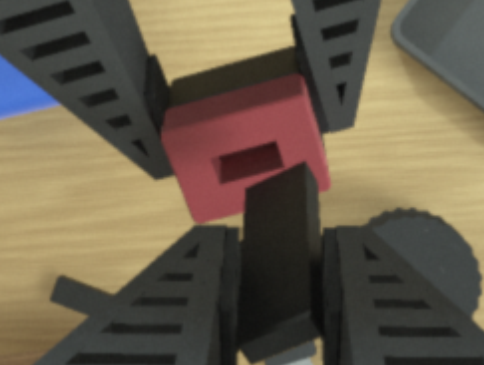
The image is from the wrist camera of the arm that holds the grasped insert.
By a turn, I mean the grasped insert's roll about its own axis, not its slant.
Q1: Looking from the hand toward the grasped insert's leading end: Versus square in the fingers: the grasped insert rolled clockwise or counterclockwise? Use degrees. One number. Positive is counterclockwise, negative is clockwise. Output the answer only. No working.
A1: 29
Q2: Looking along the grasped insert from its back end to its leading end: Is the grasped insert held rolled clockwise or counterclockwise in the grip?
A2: counterclockwise
